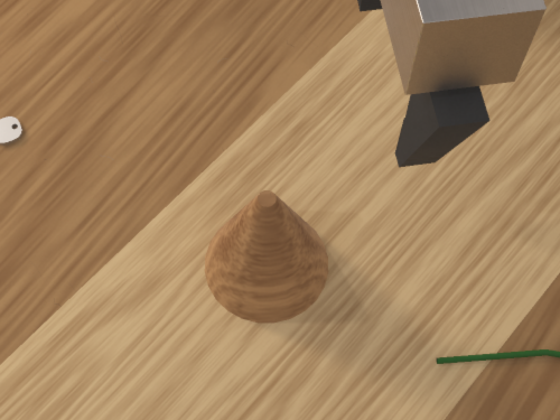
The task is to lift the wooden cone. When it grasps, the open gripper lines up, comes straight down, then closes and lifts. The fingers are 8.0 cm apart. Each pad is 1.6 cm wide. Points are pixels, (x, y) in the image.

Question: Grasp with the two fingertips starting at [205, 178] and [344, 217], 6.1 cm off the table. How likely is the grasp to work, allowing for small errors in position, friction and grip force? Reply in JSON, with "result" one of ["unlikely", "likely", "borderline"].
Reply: {"result": "borderline"}
